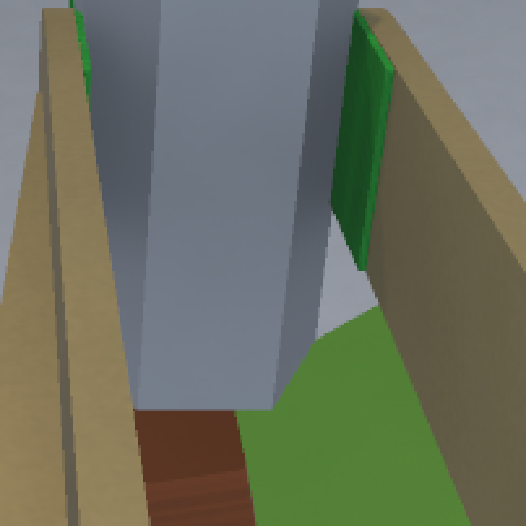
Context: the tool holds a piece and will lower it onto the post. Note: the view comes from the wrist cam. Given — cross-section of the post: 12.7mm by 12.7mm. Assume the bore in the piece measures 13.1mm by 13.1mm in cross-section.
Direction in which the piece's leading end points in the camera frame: [0.00, 0.89, 0.45]
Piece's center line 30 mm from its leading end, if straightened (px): x=145, y=101
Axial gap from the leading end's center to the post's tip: 10 mm
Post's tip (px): x=181, y=438
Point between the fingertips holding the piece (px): x=197, y=71
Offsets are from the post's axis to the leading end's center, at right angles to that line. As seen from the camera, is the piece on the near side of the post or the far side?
far
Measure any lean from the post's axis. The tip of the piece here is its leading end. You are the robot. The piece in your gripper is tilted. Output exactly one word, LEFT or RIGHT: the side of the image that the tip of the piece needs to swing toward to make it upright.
RIGHT
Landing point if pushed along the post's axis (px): x=203, y=416
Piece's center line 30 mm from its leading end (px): x=209, y=95
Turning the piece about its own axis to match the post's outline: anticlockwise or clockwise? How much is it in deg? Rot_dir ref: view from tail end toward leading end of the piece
Clockwise, 1 degree
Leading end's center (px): x=189, y=342
